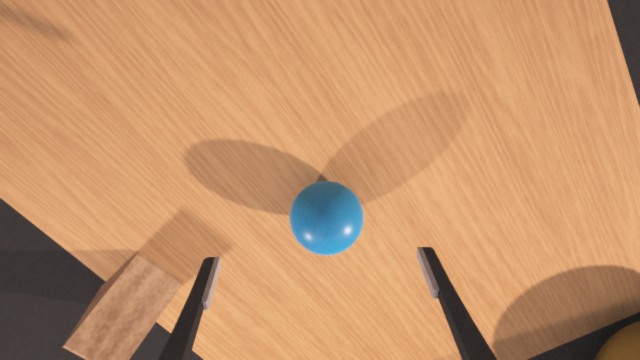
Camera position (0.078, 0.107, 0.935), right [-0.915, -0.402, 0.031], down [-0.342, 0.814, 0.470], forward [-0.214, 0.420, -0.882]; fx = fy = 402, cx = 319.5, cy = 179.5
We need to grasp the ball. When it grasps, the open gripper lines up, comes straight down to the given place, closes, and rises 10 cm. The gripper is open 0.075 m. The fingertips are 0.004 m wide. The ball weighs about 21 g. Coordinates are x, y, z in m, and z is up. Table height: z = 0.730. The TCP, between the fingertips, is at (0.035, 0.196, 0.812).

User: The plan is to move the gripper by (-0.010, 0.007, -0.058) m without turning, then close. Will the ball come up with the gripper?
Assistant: No
